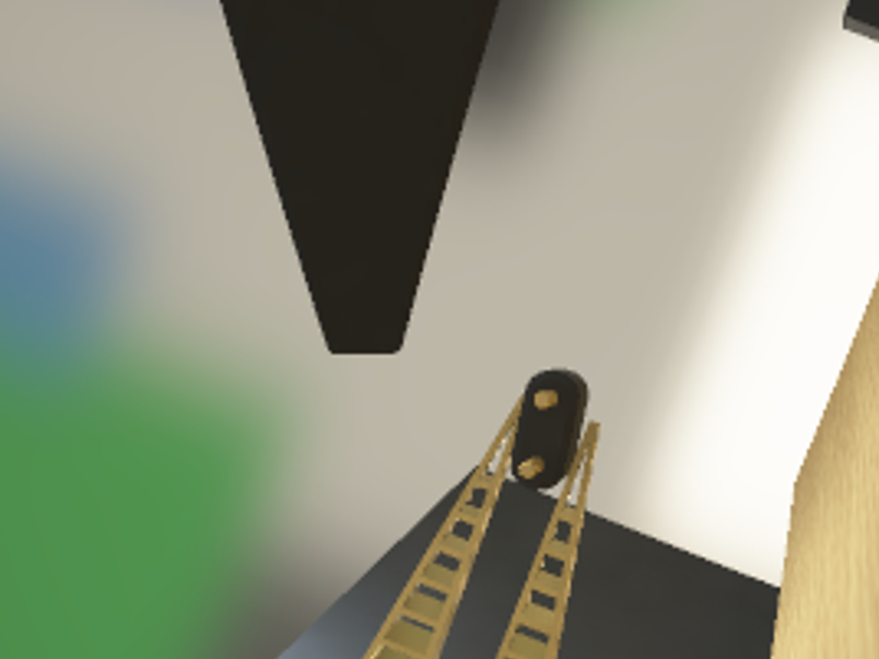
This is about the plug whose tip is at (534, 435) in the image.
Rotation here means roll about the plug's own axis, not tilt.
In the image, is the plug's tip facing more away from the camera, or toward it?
toward
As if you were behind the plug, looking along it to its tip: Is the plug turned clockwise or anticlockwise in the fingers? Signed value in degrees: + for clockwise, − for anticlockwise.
9.1
